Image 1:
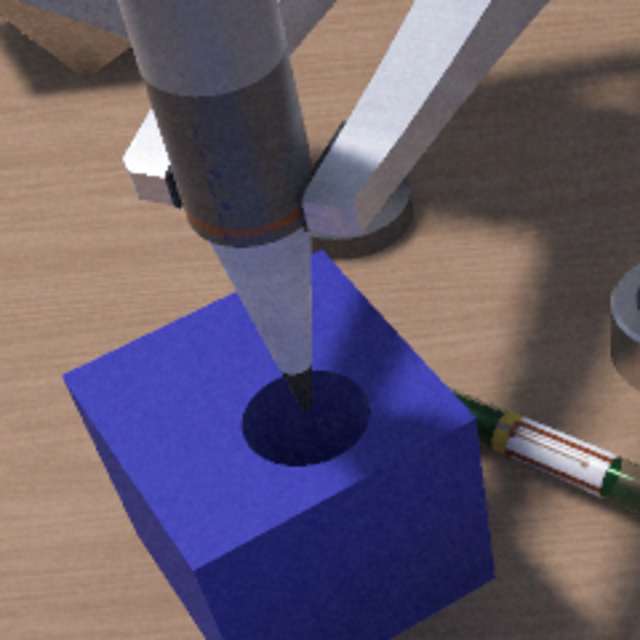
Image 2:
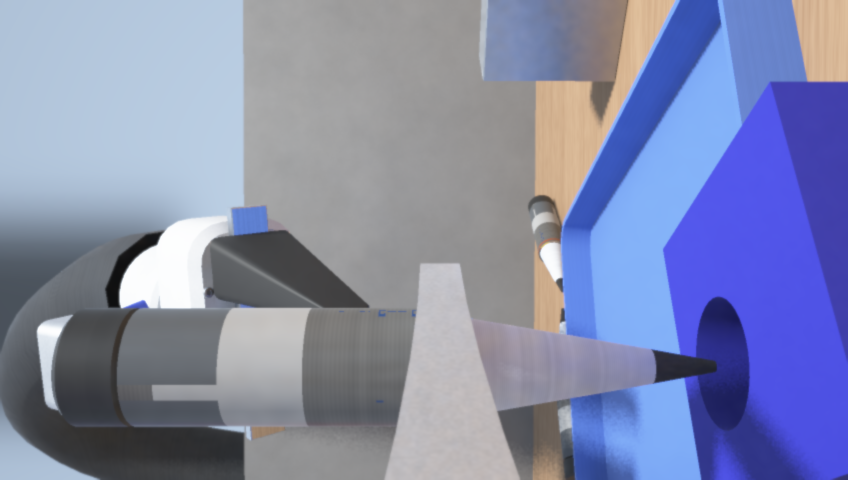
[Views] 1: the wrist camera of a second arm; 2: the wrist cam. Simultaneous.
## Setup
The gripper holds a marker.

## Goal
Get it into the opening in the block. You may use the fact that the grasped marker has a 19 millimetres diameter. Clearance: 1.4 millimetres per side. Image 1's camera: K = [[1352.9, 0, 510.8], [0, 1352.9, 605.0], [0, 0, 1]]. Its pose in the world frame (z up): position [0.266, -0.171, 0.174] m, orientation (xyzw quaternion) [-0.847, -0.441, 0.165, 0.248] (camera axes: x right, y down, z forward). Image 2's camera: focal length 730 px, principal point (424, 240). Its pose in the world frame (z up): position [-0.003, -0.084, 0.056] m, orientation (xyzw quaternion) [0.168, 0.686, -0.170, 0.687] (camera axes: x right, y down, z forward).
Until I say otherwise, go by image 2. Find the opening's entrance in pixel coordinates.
(720, 362)
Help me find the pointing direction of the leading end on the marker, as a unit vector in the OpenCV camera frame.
[1.00, 0.00, 0.00]
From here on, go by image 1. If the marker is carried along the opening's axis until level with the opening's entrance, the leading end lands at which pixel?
(308, 411)
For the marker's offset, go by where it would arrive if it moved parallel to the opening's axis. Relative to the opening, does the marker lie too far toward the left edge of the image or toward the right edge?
It lies too far toward the right edge.
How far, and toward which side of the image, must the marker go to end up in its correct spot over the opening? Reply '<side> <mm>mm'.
left 1mm
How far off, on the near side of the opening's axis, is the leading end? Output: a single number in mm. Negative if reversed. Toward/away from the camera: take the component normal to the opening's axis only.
-1
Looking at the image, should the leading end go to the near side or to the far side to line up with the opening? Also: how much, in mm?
Near side, 1 mm
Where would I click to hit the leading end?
(306, 406)
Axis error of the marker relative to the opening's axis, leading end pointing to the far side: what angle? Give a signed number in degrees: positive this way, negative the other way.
0
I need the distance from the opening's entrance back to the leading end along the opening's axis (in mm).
1 mm
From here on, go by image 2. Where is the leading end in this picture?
(714, 366)
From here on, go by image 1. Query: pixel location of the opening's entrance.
(305, 417)
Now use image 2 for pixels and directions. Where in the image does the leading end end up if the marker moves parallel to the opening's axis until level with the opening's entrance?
(723, 366)
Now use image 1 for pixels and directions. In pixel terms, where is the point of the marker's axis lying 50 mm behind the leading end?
(240, 155)
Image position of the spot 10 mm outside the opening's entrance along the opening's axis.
(294, 374)
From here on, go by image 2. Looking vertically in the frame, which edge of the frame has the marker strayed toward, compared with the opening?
The bottom edge
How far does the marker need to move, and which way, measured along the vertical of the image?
1 mm toward the top
